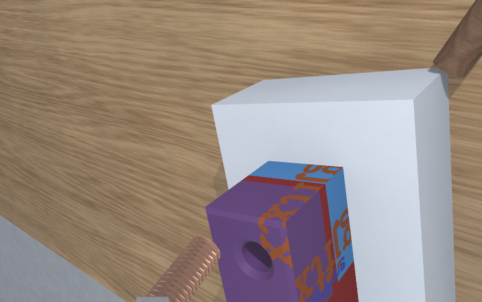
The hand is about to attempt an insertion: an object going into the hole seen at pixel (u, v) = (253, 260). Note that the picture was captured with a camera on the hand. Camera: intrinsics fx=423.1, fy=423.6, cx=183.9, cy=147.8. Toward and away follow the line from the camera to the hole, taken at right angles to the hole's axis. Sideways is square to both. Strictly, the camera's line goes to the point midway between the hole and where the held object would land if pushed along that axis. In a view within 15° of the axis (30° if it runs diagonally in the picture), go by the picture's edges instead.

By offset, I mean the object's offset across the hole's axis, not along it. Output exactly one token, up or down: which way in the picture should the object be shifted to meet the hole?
down
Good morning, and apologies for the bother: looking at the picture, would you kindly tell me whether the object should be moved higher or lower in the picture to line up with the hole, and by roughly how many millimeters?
Lower, by 11.5 mm
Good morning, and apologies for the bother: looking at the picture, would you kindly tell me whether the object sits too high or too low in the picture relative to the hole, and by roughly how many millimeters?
Too high, by 11.5 mm
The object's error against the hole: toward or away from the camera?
Away
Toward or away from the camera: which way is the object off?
Away from the camera
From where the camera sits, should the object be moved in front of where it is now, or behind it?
in front
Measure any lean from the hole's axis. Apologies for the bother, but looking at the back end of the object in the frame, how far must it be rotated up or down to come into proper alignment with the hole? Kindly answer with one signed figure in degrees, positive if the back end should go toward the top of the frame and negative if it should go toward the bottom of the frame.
+10°
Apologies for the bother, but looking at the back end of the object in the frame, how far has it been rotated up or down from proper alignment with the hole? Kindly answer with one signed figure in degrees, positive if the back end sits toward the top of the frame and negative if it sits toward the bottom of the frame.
-10°
